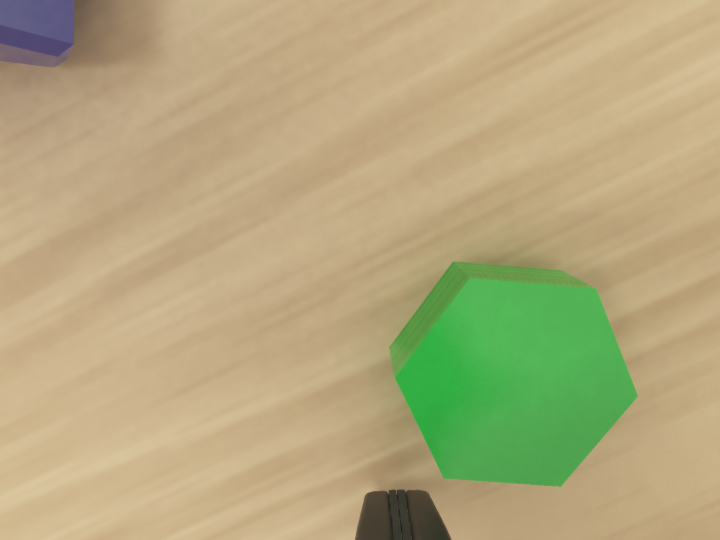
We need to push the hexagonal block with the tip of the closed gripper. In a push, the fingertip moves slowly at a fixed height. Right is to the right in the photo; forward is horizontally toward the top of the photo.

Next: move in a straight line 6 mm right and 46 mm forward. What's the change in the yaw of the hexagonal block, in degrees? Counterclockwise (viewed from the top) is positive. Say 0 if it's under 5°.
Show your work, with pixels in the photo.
The push goes from [396, 496] to [421, 350].
In the photo, it goes mostly up.
The center of mass is at [504, 370]. Projected to the push's height, it's at [499, 362].
The push's line passes left of the center of mass.
Pushing up, left of the center of mass, turns it clockwise.
Answer: -32
